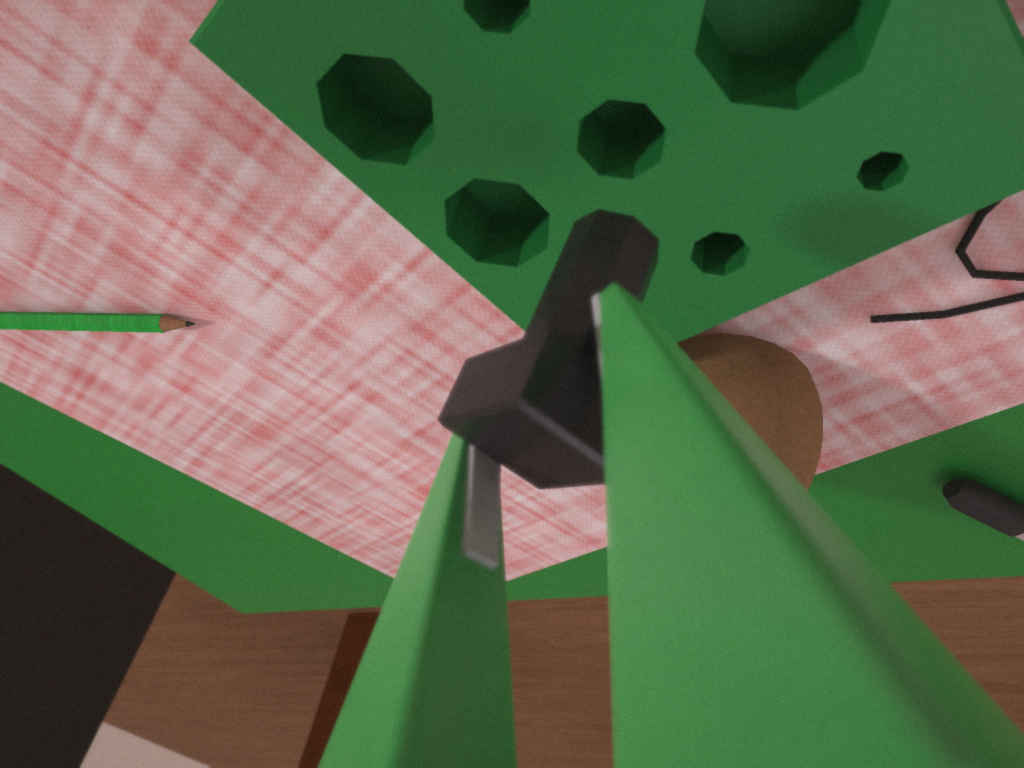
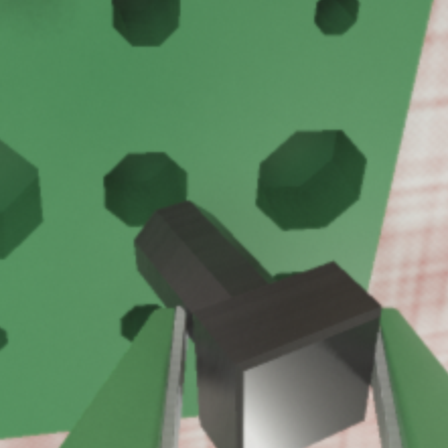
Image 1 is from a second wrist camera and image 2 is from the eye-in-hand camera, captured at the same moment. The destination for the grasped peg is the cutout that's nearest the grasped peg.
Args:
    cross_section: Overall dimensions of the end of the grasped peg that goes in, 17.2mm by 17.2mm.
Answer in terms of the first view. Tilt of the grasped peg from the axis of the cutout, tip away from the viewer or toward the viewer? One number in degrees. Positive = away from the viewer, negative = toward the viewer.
-12
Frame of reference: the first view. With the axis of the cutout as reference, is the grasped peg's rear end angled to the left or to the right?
Left
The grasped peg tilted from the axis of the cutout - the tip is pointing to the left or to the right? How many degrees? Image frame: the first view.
11° right
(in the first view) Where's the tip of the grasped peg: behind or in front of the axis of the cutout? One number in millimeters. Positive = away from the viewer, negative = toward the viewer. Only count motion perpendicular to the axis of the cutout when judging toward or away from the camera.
4.5
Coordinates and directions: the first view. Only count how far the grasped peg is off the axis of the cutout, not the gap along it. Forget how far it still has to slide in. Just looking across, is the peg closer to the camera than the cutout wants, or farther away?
farther away
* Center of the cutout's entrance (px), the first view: [620, 141]
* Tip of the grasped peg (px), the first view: [616, 241]
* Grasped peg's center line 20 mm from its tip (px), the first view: [584, 321]
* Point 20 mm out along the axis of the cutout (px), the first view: [612, 196]
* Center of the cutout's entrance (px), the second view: [146, 190]
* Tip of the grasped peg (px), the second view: [175, 242]
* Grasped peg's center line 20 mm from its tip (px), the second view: [223, 298]
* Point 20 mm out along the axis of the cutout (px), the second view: [160, 239]
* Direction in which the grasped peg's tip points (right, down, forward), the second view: [-0.49, -0.59, 0.64]
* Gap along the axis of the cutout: 28.4 mm
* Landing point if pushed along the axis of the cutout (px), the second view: [153, 171]
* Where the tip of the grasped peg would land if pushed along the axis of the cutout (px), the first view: [628, 159]
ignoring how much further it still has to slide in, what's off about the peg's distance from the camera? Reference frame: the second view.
it's too close
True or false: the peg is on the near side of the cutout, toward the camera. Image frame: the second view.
True
